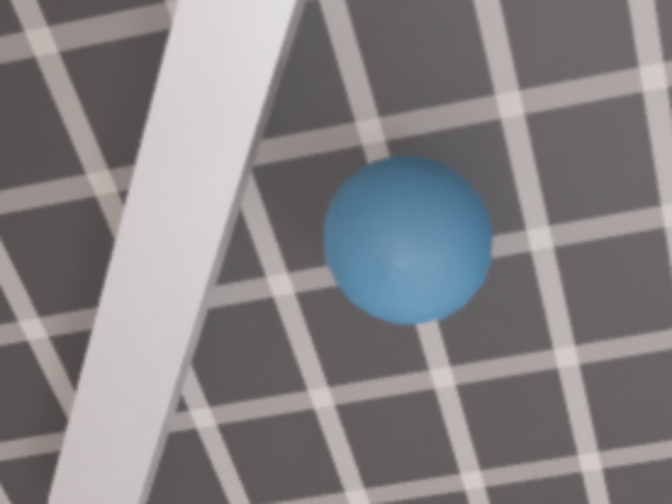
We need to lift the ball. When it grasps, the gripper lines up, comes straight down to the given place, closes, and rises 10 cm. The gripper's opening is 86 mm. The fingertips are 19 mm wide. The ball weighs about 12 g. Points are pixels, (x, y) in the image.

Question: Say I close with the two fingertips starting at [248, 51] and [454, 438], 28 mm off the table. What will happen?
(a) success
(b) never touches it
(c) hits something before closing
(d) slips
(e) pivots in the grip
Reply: d
